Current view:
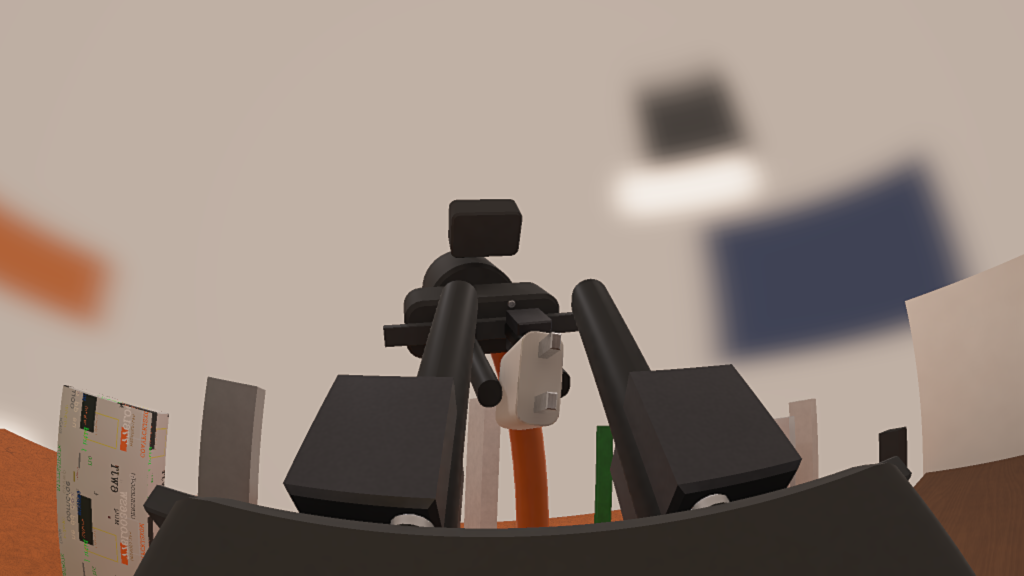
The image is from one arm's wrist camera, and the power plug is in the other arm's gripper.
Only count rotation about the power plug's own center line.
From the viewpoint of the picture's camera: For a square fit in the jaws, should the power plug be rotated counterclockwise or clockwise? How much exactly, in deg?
counterclockwise, 13.8°
